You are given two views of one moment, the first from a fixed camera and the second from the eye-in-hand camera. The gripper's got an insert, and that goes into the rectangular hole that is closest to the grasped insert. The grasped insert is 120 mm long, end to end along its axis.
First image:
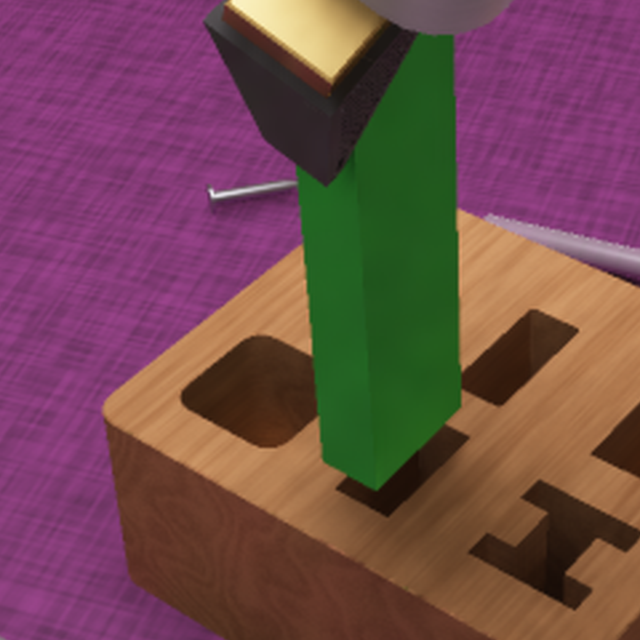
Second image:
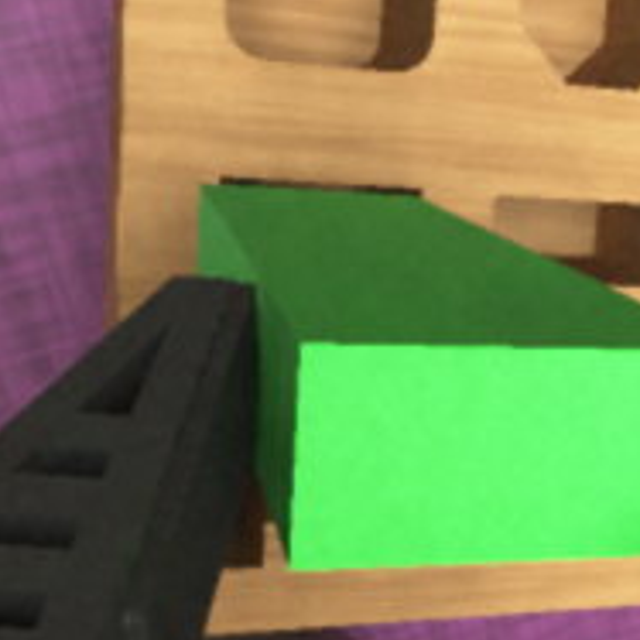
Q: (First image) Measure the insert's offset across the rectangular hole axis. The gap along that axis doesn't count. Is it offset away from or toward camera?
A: Toward

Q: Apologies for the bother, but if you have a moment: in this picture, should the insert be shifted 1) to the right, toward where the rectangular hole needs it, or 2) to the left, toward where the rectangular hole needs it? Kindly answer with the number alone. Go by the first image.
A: 1

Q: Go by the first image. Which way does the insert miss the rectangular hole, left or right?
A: left
